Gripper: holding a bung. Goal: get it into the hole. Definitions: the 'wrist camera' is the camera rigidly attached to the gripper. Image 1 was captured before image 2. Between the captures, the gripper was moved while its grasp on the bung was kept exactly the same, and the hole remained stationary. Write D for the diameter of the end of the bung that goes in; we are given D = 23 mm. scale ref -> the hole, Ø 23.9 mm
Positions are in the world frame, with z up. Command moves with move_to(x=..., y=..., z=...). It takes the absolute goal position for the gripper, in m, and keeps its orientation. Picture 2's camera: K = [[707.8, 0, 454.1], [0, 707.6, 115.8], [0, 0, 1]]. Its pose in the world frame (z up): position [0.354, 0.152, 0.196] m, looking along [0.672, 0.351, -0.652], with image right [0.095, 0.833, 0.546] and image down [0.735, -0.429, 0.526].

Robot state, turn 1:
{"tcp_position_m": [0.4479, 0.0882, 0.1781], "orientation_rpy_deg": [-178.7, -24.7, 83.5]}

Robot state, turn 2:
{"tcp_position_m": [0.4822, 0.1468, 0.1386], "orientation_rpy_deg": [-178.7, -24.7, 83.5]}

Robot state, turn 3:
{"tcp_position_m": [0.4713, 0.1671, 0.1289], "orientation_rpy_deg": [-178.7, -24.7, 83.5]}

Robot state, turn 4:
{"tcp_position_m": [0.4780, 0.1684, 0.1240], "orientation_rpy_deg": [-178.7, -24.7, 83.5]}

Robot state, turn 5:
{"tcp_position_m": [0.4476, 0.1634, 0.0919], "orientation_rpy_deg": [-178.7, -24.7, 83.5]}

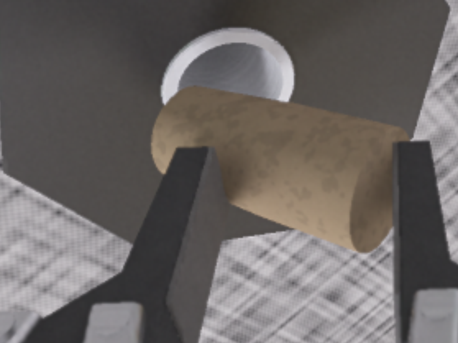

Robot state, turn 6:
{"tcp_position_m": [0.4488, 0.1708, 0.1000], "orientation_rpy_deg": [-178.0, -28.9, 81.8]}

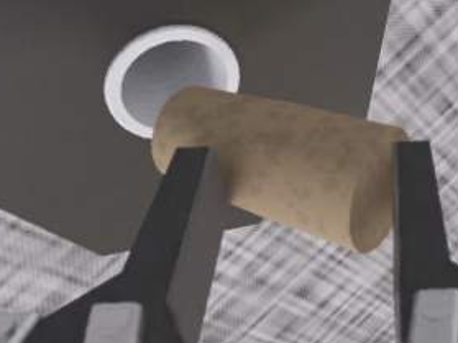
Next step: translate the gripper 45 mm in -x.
move_to(x=0.4038, y=0.1708, z=0.1000)
